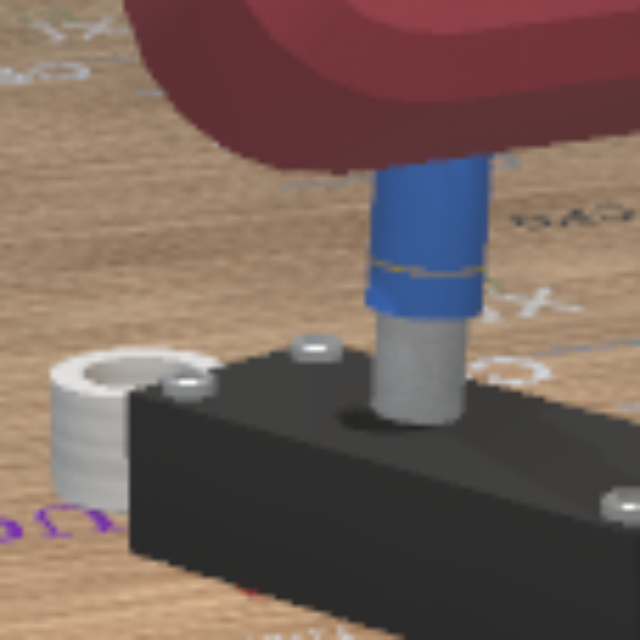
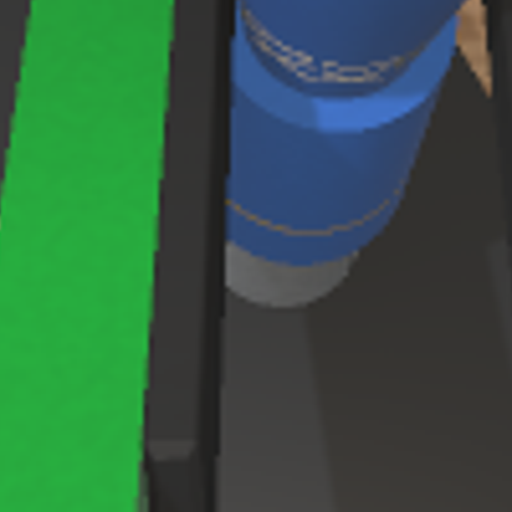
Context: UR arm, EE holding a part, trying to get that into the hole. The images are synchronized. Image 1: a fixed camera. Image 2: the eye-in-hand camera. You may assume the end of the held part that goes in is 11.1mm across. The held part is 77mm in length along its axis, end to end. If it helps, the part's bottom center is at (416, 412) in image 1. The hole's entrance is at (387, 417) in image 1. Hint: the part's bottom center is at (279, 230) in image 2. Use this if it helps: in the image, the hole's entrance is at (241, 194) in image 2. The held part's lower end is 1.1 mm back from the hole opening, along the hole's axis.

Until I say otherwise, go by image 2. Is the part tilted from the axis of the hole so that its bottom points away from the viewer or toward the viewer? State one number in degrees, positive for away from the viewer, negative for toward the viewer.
-0.1
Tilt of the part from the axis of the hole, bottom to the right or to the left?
left
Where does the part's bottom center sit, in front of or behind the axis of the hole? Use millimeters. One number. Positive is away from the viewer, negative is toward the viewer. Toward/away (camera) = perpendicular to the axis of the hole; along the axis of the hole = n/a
-3.0
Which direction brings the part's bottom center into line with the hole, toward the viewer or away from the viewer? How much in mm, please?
away, 3.0 mm
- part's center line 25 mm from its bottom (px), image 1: (430, 209)
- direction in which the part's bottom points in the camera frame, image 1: [-0.05, 0.99, 0.13]
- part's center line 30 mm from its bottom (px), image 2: (325, 46)
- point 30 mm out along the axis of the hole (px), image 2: (237, 7)
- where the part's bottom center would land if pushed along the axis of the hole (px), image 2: (279, 235)
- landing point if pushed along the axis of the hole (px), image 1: (416, 421)
